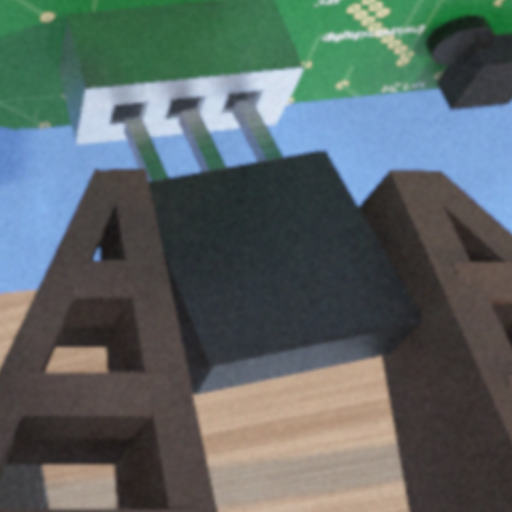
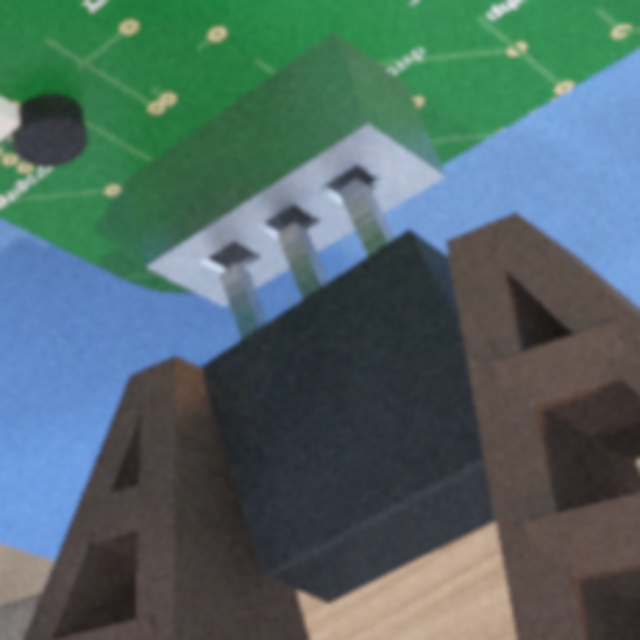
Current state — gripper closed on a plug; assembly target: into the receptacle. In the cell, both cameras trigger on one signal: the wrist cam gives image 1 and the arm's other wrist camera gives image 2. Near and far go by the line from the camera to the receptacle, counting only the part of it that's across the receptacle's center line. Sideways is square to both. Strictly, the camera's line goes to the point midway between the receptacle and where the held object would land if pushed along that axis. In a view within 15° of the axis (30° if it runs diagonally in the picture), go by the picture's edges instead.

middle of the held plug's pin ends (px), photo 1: x=187, y=115
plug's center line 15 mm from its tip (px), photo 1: x=259, y=263
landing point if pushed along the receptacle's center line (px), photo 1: x=185, y=107
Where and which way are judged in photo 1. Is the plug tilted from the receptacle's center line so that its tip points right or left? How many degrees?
7° left
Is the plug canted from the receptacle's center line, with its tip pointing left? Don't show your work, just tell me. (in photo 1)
yes
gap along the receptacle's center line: 0.8 mm
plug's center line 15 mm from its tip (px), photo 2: x=365, y=412
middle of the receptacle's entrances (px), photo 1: x=185, y=107
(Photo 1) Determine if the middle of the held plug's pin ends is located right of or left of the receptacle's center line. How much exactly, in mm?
0.0 mm
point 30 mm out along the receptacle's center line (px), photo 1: x=297, y=455
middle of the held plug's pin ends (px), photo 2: x=292, y=232
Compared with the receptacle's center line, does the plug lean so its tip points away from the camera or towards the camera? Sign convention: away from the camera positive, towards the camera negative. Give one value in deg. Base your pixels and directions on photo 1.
0
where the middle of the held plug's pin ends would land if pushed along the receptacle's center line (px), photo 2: x=289, y=223
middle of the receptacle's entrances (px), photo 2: x=289, y=223
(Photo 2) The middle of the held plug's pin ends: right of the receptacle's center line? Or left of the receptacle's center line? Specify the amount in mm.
0.0 mm
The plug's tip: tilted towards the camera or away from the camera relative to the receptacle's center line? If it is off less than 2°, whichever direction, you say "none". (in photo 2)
away
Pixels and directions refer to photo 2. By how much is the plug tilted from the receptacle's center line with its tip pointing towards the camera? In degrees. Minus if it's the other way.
-5
